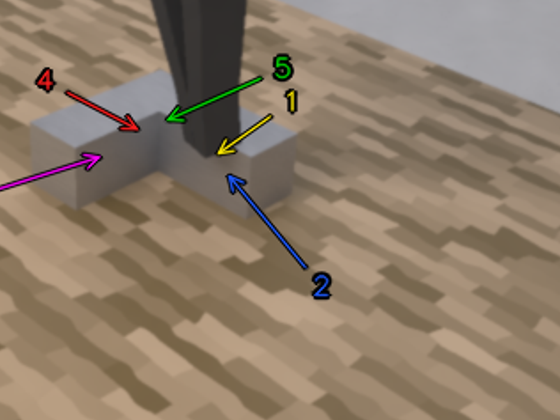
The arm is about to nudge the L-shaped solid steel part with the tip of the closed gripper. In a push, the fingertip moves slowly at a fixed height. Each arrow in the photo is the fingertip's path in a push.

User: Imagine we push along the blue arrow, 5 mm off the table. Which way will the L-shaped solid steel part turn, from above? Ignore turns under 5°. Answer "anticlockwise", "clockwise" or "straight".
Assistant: anticlockwise
